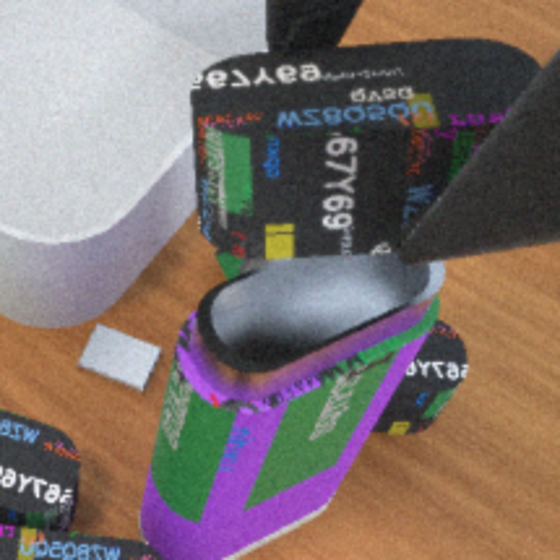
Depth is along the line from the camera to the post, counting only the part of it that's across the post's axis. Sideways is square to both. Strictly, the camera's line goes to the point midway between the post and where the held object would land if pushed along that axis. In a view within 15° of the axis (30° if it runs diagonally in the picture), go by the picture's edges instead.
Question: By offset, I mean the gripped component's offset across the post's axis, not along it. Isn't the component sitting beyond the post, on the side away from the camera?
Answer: Yes

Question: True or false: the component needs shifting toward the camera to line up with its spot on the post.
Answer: True

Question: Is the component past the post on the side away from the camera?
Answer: Yes

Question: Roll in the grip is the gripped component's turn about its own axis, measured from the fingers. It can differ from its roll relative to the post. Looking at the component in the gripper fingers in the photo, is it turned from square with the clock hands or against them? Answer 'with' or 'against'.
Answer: with

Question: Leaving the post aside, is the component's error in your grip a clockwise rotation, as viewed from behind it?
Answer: Yes

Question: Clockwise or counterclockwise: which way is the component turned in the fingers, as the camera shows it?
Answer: clockwise

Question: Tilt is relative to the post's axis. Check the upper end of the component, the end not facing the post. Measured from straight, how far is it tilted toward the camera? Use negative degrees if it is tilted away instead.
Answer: -9°

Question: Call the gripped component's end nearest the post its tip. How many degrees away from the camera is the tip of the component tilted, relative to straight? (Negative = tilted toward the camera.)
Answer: -9°

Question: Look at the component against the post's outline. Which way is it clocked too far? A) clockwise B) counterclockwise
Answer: A

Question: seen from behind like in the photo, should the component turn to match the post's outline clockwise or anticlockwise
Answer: anticlockwise

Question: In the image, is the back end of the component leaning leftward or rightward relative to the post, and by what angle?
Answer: Leftward, 13°
